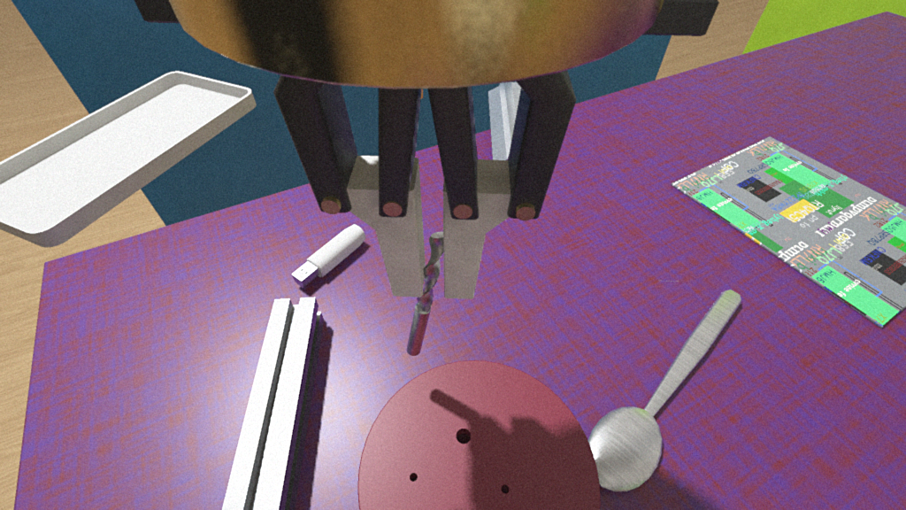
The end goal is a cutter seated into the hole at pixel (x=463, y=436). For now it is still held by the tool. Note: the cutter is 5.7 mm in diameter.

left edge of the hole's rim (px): (456, 436)
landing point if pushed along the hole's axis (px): (416, 375)
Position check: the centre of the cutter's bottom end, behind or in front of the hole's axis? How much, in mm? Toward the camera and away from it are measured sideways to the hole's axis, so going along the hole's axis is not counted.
behind, 26.6 mm
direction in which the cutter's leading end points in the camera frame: [-0.19, 0.70, 0.69]
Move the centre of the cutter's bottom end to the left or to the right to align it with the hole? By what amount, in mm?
right, 18.5 mm
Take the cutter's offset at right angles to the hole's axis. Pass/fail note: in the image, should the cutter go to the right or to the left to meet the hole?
To the right
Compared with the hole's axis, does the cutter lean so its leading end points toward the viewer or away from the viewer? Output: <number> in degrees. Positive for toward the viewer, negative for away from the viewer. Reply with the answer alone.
3
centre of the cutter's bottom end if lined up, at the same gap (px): (465, 414)
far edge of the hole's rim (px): (463, 428)
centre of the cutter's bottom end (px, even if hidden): (413, 350)
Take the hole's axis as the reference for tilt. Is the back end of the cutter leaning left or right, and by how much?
Right, 11°
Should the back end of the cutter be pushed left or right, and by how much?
Left, 11°
